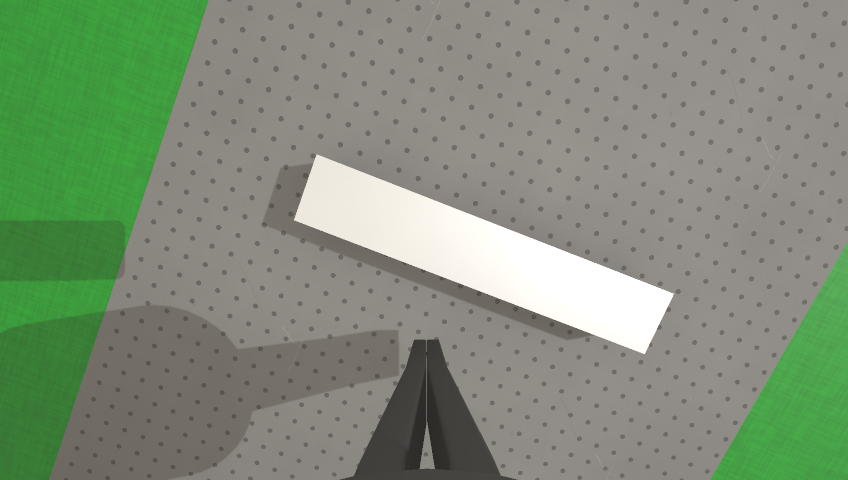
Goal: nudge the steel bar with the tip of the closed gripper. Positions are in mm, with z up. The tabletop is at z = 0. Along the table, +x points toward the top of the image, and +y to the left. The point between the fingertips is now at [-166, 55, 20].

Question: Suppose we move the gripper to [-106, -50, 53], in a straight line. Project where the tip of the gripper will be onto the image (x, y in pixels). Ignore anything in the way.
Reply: [771, 229]

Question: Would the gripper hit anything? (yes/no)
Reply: no

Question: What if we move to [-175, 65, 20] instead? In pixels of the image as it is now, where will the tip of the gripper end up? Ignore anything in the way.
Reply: [403, 385]

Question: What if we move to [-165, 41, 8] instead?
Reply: [456, 351]

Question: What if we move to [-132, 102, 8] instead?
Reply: [319, 277]
